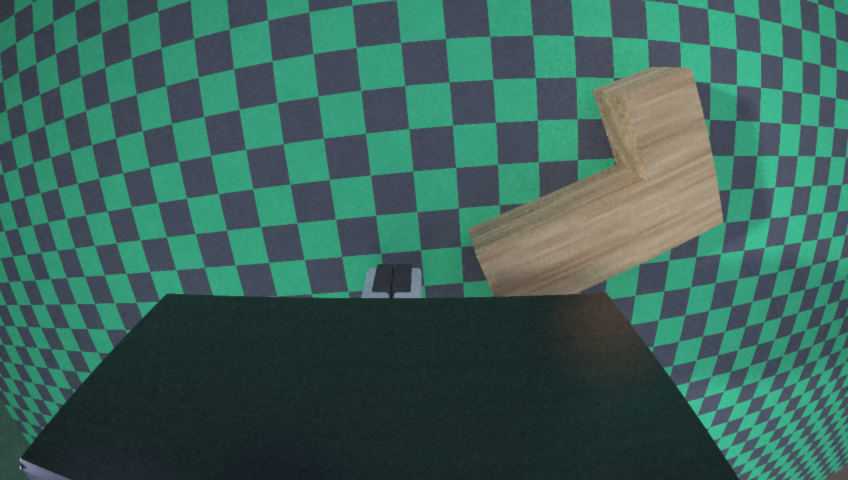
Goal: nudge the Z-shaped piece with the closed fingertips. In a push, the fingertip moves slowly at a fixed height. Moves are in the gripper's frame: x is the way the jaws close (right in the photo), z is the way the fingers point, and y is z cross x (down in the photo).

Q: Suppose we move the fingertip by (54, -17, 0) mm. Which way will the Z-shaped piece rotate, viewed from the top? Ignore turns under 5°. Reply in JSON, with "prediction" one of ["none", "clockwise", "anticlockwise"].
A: {"prediction": "none"}
